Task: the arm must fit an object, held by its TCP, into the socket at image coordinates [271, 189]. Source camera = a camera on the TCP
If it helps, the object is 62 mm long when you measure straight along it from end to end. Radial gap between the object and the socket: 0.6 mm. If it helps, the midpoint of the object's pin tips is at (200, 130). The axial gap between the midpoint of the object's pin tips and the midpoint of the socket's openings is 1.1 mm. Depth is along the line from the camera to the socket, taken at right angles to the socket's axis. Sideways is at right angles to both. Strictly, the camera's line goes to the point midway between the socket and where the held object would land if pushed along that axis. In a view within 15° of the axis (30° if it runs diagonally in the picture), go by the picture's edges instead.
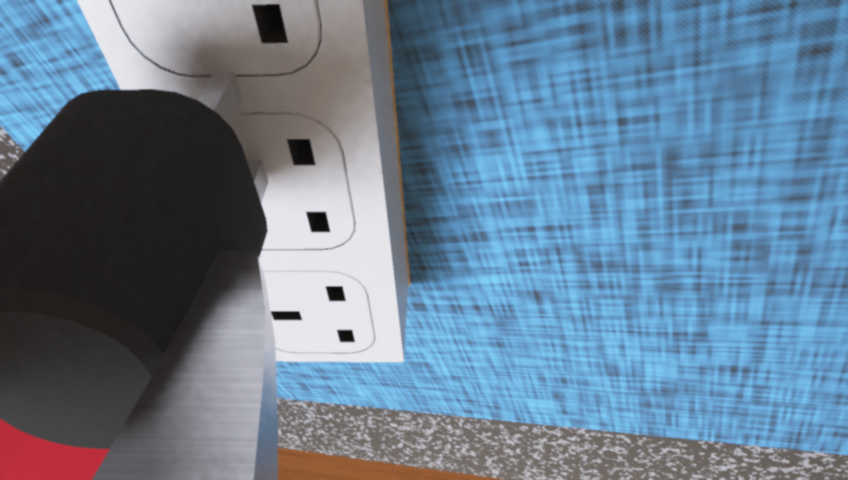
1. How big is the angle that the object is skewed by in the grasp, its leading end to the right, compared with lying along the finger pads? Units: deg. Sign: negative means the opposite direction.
0
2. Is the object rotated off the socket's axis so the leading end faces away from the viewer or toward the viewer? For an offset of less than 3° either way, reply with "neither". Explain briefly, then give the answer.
Leading end at (200, 130)
50 mm back along its center line: (100, 323)
If it were straight, that would be at (100, 323)
The difference has a component of 0.0 px toward the viewer
At about 3.28 px/mm, that's 0.0 / 3.28 = 0.0 mm
Its rear end leans asin(0.0 / 50) = 0° that way
So: neither
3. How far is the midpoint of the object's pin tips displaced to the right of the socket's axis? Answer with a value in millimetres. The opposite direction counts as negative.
-18.7
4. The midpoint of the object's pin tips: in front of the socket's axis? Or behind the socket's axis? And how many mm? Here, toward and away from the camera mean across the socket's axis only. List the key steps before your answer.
Leading end at (200, 130), socket at (271, 189)
Gap along the axis ≈ 1.1 mm
Pushed straight in, it lands at (202, 127)
Its miss has a component of 30.7 px toward the viewer
Scale that way ≈ 3.21 px/mm
Offset = 30.7 / 3.21 = 9.6 mm
So: In front, 9.6 mm
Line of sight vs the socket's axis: 44°
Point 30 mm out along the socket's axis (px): (238, 288)
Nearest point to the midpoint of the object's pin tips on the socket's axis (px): (270, 192)
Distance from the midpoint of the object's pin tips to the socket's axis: 21.0 mm
